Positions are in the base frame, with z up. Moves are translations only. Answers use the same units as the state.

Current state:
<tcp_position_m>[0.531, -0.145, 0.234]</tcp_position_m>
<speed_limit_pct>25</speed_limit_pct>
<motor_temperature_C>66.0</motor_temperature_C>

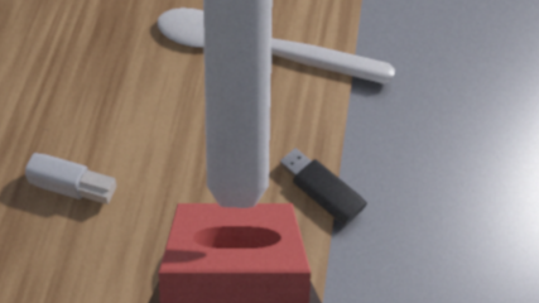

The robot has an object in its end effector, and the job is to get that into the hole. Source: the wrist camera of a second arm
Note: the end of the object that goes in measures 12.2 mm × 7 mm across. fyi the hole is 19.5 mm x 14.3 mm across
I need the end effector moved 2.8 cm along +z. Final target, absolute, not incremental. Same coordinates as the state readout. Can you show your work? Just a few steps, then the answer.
Now at [0.531, -0.145, 0.234]
Move by [0.000, 0.000, 0.028]
x: 0.531 + 0.000 = 0.531
y: -0.145 + 0.000 = -0.145
z: 0.234 + 0.028 = 0.262
=> [0.531, -0.145, 0.262]
